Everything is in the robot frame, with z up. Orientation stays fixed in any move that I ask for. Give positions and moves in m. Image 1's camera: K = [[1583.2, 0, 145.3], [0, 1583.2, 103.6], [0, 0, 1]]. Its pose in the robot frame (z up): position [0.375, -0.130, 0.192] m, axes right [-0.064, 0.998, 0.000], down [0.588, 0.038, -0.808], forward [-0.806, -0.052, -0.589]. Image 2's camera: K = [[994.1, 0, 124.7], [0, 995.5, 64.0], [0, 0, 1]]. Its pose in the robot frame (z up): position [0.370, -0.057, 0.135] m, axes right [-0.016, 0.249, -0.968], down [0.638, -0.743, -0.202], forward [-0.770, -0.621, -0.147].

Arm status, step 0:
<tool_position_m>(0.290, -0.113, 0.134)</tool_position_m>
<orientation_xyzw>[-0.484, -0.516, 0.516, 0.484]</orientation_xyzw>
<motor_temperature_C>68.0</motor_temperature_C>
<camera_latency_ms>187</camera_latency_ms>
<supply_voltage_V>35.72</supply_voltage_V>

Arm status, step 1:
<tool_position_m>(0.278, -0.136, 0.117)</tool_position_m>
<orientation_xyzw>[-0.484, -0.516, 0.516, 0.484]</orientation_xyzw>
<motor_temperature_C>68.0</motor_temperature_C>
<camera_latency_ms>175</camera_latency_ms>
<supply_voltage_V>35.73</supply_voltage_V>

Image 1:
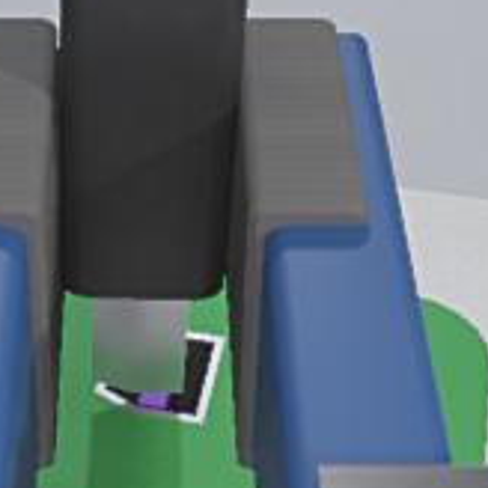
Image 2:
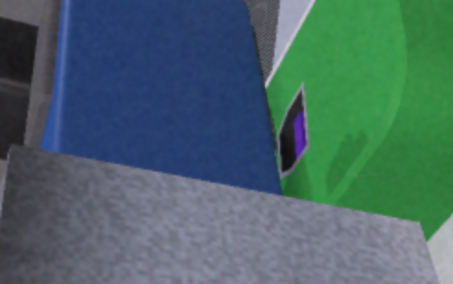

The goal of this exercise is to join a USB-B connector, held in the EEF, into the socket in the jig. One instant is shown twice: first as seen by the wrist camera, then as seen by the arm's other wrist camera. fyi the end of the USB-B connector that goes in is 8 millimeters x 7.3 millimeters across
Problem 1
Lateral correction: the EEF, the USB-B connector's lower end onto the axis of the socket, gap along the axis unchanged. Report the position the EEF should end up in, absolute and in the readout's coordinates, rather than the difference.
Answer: (0.276, -0.134, 0.117)

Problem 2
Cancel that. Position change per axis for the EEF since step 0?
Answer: (-0.012, -0.023, -0.017)

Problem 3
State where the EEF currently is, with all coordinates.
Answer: (0.278, -0.136, 0.117)
